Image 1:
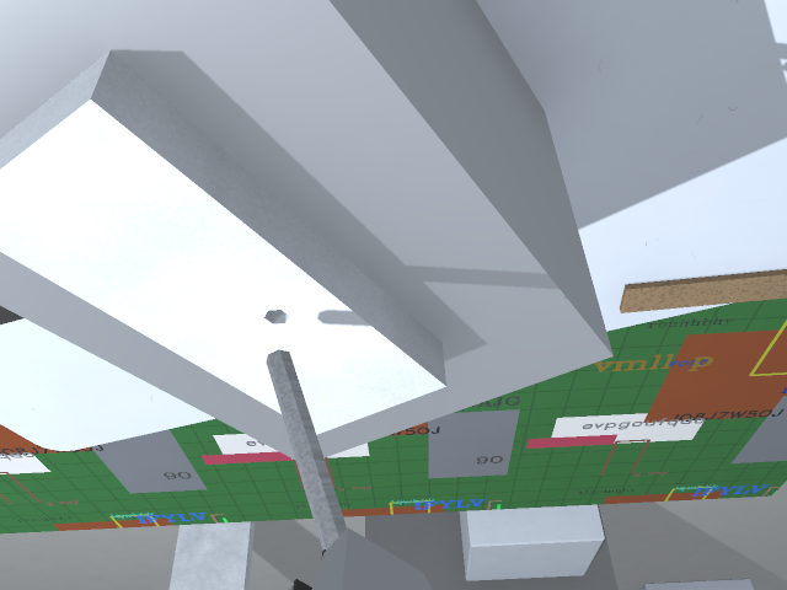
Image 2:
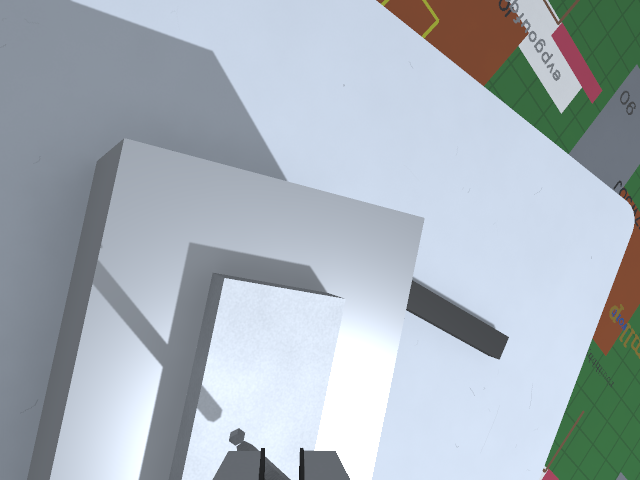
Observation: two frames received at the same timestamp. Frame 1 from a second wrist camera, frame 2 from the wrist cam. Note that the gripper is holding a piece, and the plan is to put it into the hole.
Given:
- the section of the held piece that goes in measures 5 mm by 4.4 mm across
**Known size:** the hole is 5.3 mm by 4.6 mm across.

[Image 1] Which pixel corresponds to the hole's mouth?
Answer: (276, 316)
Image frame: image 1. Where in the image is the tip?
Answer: (277, 355)
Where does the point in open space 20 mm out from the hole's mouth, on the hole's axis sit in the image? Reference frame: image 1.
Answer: (269, 401)
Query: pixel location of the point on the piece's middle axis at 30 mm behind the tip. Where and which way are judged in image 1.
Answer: (321, 497)
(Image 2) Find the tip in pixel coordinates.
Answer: (244, 450)
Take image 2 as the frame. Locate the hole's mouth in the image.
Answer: (237, 436)
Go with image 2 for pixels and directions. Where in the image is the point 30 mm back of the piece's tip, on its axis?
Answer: (262, 469)
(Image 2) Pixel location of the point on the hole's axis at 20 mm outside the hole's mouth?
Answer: (259, 466)
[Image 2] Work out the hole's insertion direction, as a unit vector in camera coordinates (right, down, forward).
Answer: [-0.43, -0.07, 0.90]
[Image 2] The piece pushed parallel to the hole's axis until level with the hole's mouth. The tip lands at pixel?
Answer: (233, 436)
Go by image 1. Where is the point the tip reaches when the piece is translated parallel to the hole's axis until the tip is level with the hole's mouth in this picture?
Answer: (280, 315)
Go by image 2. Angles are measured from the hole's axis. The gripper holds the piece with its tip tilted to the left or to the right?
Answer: The tip is tilted to the right.
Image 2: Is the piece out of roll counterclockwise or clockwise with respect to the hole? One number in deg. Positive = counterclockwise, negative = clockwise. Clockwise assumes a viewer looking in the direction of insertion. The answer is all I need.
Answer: 10.7
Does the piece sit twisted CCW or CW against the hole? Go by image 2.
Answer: It sits twisted 10.7° CCW.
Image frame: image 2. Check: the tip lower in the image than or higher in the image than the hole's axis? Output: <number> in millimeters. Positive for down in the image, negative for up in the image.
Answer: -0.4
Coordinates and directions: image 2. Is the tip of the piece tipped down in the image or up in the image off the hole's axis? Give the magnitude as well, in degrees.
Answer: down, 16.2 degrees
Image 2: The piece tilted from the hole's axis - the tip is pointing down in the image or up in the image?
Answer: down
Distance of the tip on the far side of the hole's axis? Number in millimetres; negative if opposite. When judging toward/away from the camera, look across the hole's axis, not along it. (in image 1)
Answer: -0.6
